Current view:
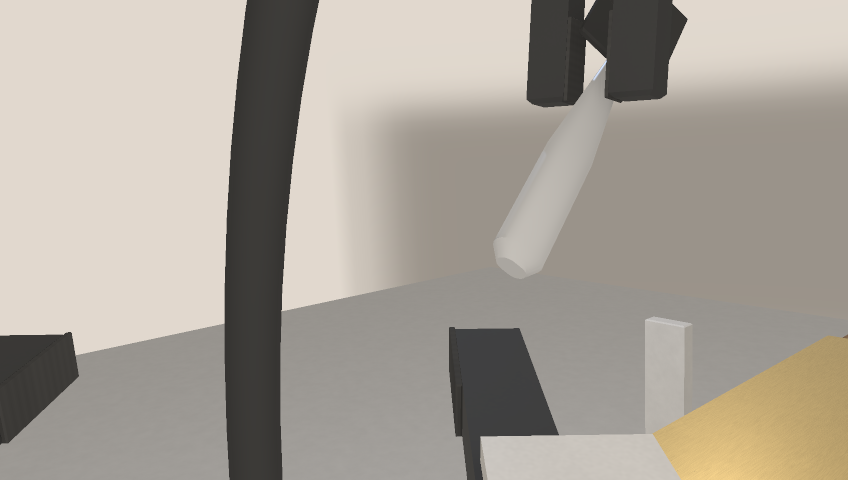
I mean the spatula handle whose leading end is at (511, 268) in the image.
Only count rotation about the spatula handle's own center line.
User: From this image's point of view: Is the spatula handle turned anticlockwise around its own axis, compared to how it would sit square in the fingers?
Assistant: yes

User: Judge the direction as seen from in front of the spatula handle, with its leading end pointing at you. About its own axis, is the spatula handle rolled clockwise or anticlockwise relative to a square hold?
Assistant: anticlockwise

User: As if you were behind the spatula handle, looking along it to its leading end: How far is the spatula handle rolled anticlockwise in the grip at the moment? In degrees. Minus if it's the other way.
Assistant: -28

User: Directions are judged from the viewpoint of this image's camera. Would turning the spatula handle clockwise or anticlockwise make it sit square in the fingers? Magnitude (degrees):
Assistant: clockwise, 28 degrees
